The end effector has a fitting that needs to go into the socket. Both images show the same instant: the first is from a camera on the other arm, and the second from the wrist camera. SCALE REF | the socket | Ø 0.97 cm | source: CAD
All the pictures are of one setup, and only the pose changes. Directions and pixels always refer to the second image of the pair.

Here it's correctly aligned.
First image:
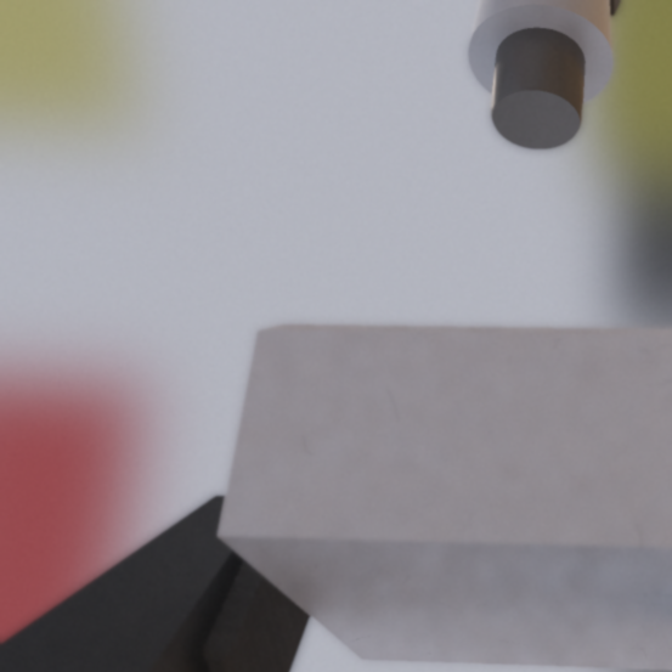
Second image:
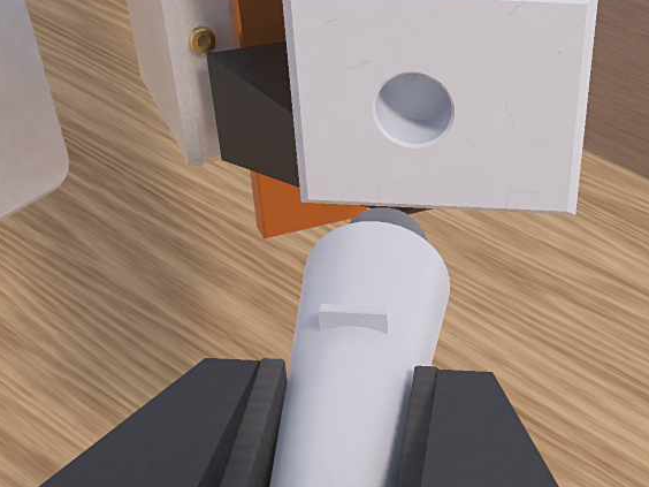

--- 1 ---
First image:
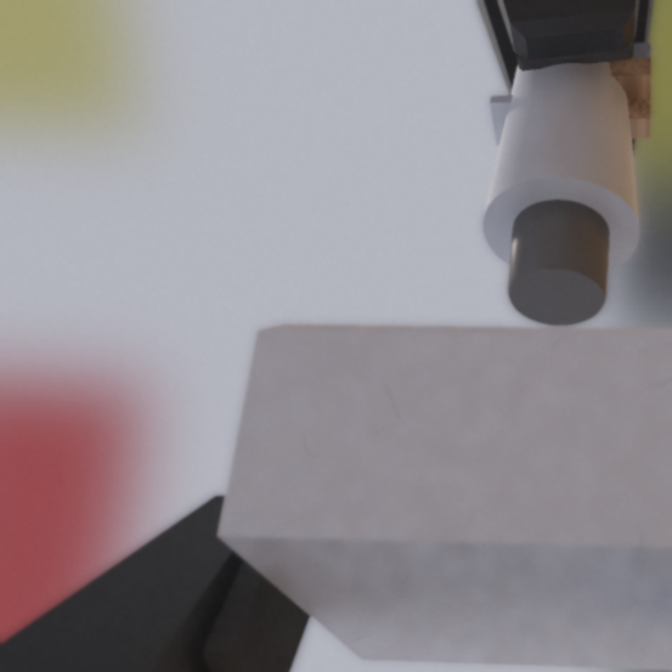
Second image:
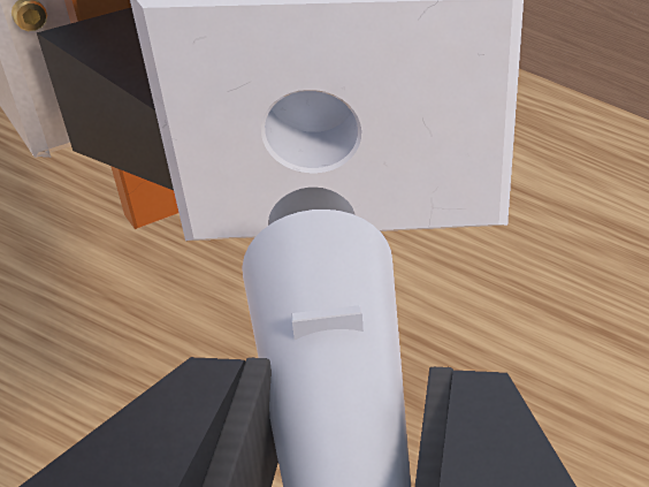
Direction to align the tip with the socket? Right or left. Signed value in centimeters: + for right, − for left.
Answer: 0.0

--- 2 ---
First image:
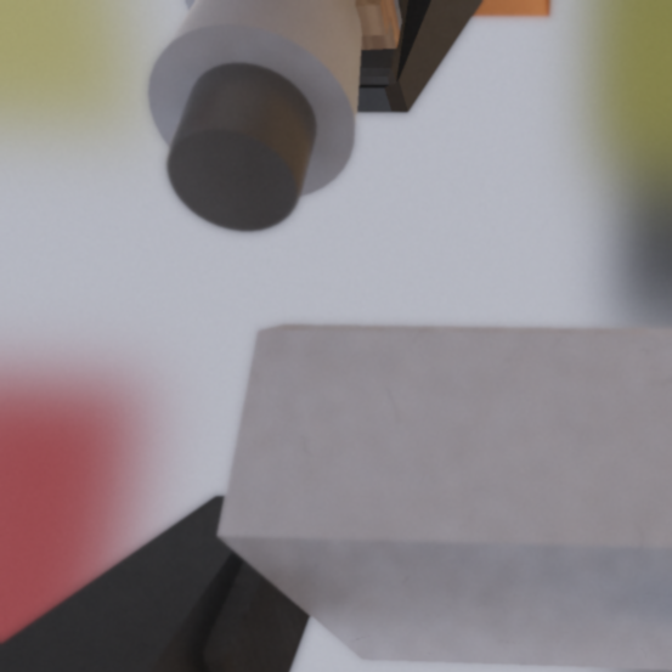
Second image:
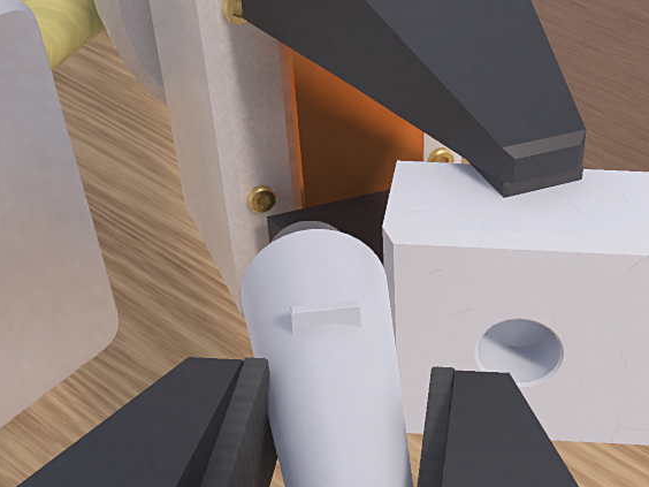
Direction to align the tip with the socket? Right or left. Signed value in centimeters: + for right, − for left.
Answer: 2.4

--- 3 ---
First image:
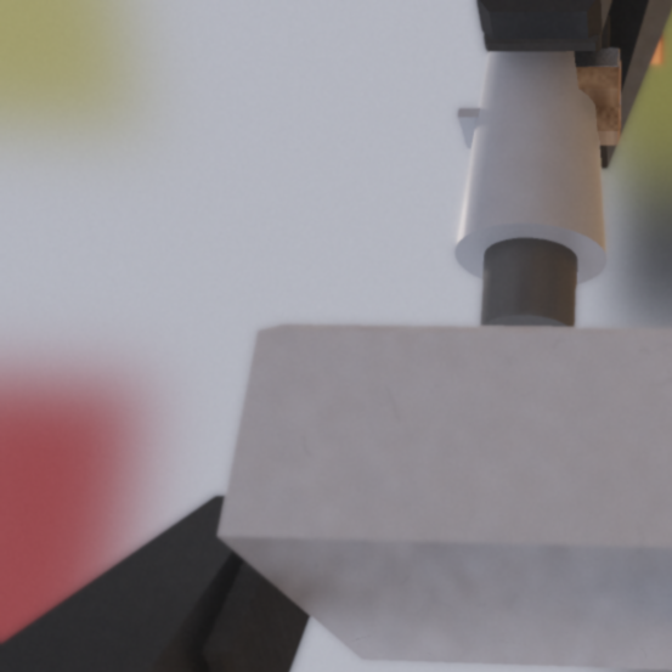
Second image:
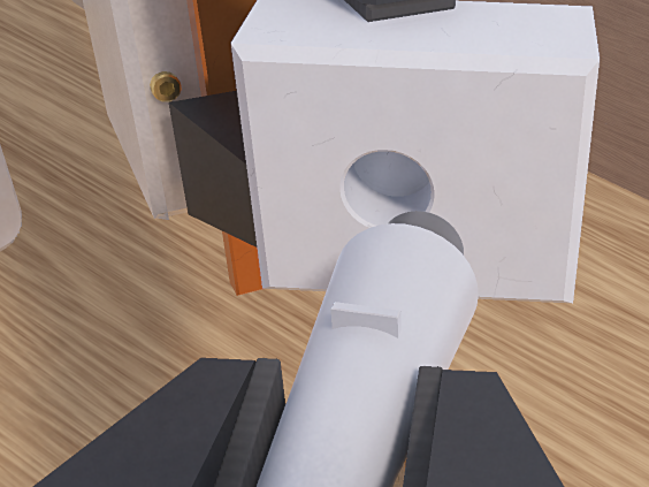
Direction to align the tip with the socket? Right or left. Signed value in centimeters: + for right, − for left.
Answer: -0.5

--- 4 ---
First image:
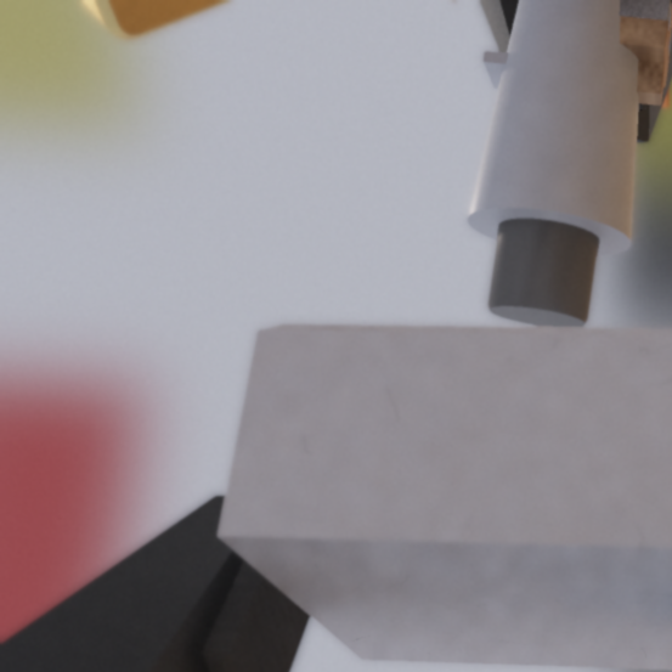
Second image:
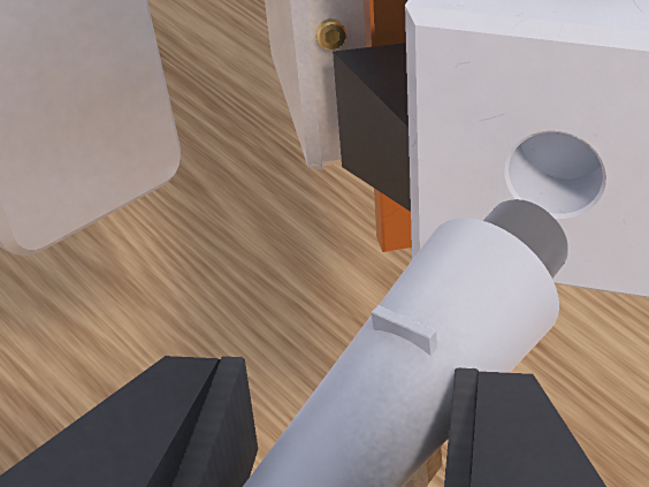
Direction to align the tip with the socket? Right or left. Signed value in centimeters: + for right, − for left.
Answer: 0.1
